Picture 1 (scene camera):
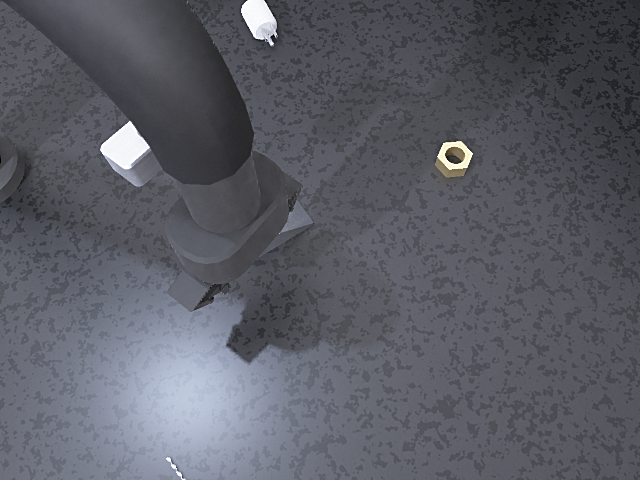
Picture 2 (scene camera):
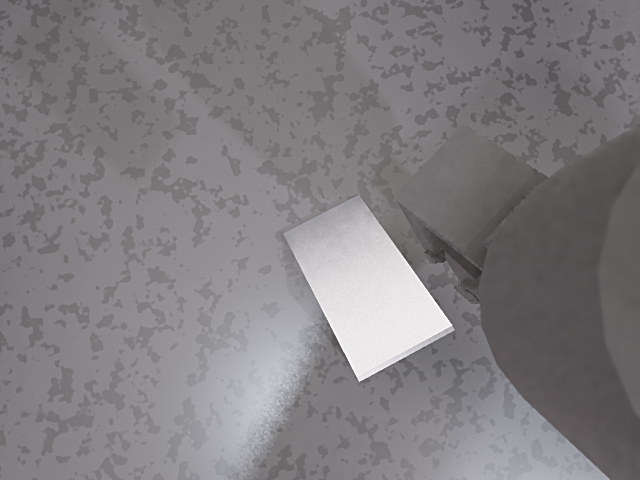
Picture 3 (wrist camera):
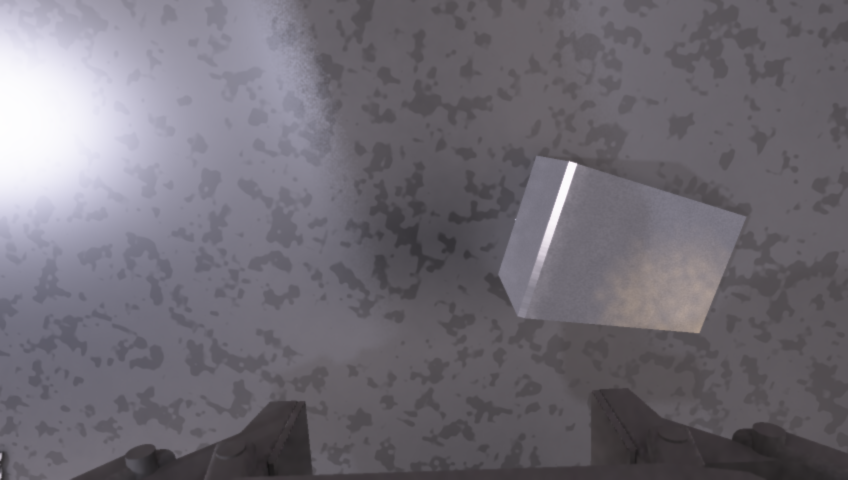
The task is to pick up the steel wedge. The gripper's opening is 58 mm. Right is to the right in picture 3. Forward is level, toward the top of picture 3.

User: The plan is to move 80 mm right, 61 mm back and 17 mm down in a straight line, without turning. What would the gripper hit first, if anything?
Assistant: Nothing
